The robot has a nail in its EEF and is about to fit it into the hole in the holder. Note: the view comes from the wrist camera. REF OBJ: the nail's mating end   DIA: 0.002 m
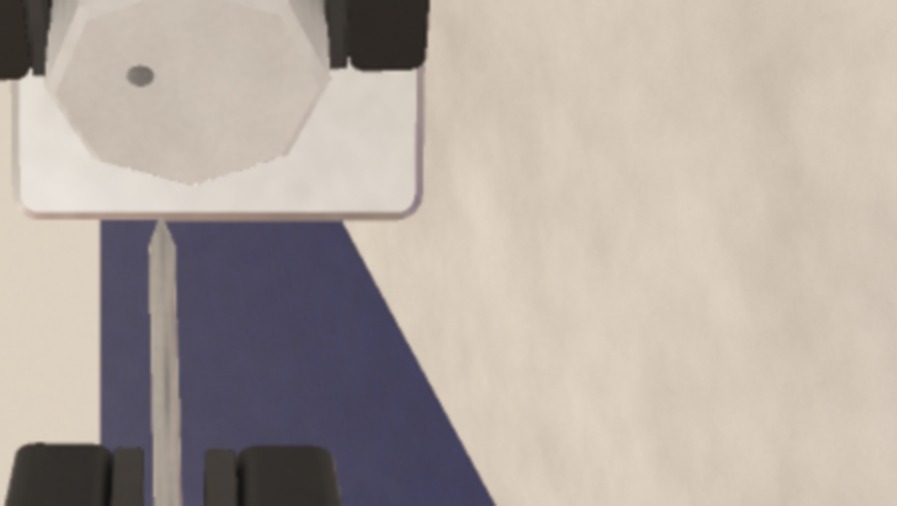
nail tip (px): [161, 218]
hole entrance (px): [140, 76]
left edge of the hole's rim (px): [126, 75]
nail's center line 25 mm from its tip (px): [167, 472]
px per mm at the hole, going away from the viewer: 8.8
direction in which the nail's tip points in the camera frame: [-0.03, -0.78, 0.62]
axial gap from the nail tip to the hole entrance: 16 mm
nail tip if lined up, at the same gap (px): [136, 205]
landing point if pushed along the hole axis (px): [163, 89]
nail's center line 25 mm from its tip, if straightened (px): [156, 462]

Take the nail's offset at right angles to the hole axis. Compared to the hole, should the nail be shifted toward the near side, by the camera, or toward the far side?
Toward the near side, 1 mm.

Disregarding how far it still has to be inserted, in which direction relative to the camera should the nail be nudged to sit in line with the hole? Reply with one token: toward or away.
toward

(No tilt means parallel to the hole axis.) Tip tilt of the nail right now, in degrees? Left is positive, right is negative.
+1.9°

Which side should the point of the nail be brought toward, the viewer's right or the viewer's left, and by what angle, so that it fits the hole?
The viewer's right, 1.9°

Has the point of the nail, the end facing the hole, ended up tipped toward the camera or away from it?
Toward the camera
